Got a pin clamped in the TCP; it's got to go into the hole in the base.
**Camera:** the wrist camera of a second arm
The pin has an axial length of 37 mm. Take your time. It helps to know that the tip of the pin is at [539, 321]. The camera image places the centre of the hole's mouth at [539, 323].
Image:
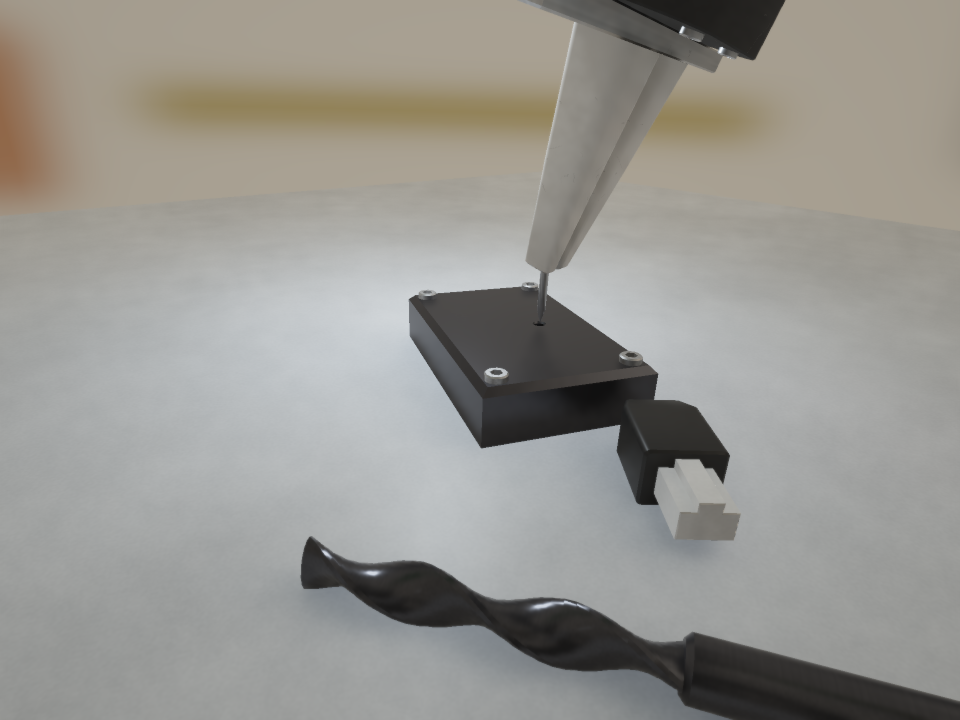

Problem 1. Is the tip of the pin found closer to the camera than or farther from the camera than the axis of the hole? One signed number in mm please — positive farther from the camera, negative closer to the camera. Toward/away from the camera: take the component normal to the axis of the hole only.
-1.1
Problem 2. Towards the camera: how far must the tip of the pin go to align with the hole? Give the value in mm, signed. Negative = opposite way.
-1.1
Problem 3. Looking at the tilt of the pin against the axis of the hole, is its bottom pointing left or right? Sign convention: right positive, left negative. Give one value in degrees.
-1
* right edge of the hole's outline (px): [544, 323]
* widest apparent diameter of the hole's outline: 10 px
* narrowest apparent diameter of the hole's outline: 4 px
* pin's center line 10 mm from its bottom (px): [542, 290]
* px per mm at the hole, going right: 3.2
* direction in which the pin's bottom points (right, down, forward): [-0.05, 0.92, 0.38]
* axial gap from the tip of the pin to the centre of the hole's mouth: 1.2 mm
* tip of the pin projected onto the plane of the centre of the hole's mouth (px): [539, 324]
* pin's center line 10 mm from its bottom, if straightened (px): [542, 290]
